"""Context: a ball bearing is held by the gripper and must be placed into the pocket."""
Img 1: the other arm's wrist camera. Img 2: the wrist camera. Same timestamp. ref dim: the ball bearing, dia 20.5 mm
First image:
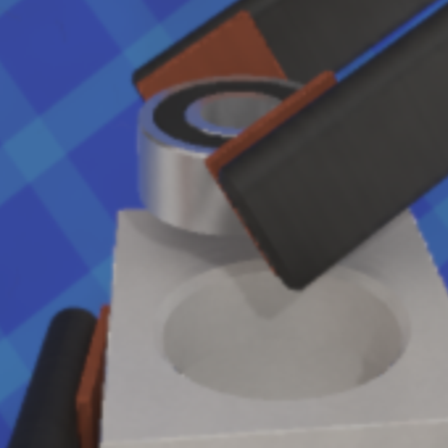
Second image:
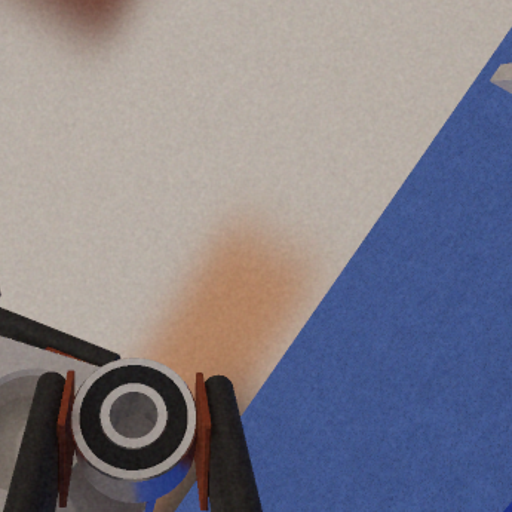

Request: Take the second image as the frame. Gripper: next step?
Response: Swing the ball bearing's back end 2° to the right, pivoting on its leading end. Move the ball bearing 18.0 mm to the left and 6.6 mm away from the viewer. Then guide it straight in.
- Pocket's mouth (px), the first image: [281, 321]
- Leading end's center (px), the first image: [239, 185]
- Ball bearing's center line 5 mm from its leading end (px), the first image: [238, 140]
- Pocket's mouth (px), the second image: [28, 427]
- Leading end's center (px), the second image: [135, 437]
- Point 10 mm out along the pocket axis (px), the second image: [22, 399]
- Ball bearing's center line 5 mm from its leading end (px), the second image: [134, 423]
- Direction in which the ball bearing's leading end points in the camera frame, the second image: [0.04, 0.76, 0.65]
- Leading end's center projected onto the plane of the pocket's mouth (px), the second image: [134, 449]
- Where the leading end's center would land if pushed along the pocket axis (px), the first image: [239, 223]
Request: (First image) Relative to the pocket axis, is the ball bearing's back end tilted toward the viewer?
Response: Yes
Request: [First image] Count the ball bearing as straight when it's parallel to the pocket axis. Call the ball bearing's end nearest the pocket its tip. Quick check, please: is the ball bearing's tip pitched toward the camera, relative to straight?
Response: No
